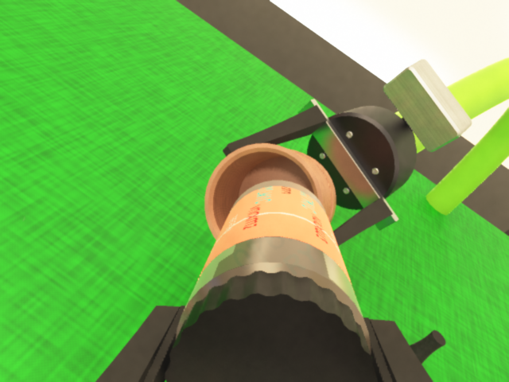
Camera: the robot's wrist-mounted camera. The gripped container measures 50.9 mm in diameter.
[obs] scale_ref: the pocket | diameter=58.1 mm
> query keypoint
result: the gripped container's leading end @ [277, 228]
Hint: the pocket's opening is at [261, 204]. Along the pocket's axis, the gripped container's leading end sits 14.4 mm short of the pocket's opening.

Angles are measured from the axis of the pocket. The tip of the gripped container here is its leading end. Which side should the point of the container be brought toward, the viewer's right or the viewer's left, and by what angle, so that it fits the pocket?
The viewer's right, 11°

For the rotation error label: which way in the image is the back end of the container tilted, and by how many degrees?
Right, 11°

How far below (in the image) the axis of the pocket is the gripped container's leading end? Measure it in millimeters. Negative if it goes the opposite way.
11.5

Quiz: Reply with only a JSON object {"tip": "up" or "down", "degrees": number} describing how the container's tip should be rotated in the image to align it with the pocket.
{"tip": "down", "degrees": 12}

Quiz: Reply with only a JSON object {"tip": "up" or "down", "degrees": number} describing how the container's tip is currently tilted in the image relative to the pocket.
{"tip": "up", "degrees": 12}
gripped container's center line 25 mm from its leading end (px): [276, 246]
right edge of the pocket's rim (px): [314, 205]
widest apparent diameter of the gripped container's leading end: 93 px
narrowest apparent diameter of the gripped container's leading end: 88 px
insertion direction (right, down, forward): [0.26, -0.01, 0.97]
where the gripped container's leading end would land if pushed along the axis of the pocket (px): [283, 226]
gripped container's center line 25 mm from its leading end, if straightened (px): [266, 234]
